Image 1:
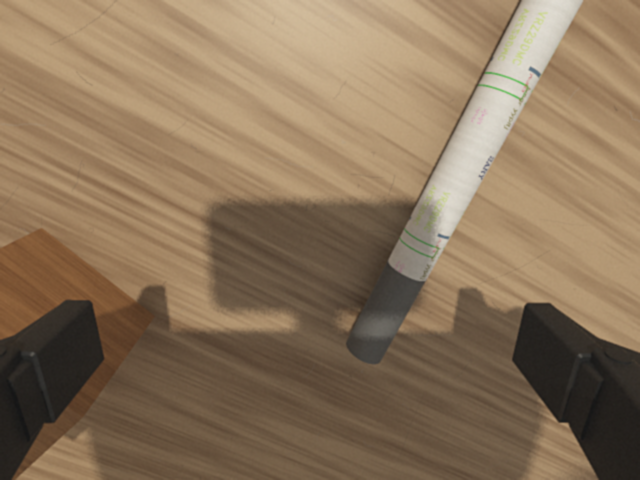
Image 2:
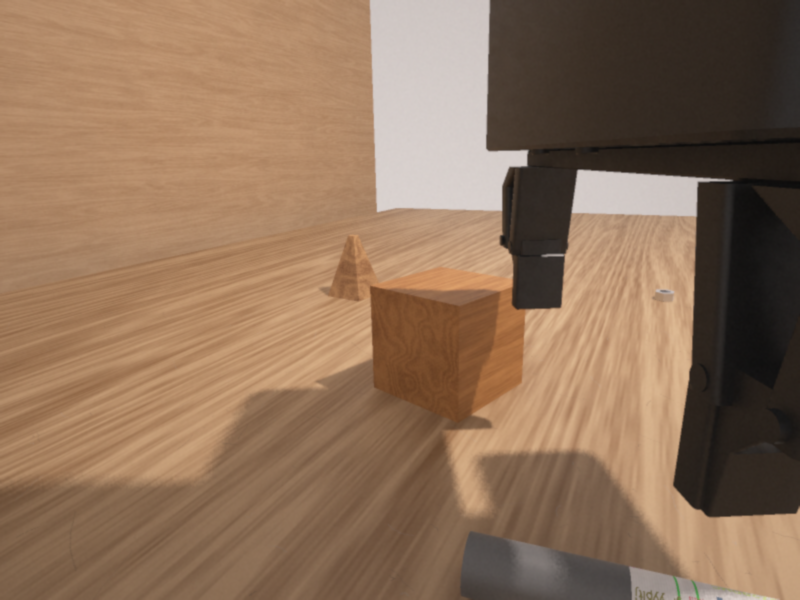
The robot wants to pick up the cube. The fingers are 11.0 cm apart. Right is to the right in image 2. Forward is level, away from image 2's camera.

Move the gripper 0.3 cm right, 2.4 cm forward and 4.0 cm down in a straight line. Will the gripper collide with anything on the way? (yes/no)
yes
